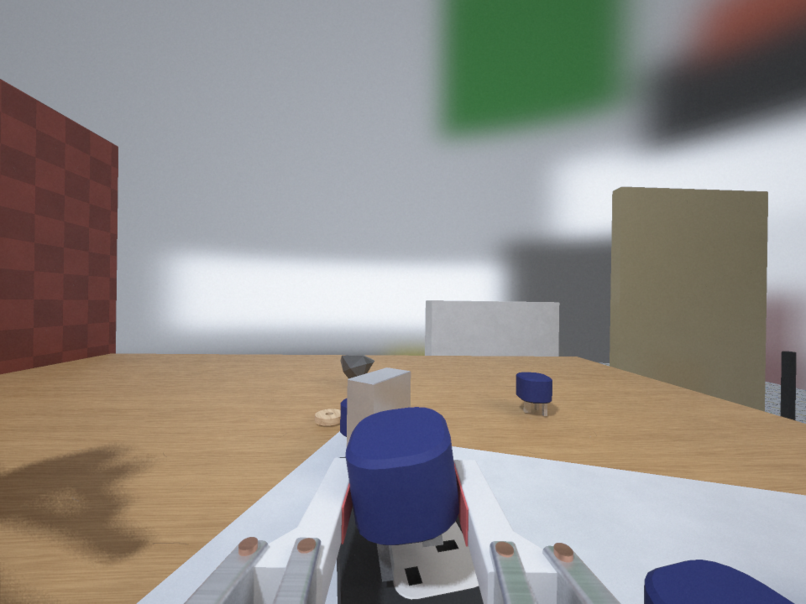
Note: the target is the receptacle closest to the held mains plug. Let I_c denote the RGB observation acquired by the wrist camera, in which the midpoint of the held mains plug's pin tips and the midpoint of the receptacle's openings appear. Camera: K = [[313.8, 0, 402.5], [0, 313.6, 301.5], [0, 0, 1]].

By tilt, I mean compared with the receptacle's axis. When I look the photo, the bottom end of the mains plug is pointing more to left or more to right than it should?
right

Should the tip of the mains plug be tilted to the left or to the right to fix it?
The tip should be tilted to the left.

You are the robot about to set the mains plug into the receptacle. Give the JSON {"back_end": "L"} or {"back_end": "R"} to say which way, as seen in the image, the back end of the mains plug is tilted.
{"back_end": "L"}

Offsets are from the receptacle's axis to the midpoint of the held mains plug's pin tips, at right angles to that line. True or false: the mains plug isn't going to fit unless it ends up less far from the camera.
False

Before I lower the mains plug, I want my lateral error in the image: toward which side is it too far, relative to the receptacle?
The left.

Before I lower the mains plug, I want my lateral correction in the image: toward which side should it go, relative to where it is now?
The right.

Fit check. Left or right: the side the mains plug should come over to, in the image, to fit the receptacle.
Right

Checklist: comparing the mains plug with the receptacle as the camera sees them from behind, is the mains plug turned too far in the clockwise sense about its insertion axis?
Yes

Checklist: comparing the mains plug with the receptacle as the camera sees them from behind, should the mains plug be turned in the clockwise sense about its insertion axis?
No

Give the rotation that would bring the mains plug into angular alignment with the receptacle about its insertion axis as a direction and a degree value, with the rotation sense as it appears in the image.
anticlockwise 13 deg

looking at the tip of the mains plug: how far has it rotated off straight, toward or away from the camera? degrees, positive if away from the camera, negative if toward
+4°

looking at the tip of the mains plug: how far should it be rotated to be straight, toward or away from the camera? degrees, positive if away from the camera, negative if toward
-4°

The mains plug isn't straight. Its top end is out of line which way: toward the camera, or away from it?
toward
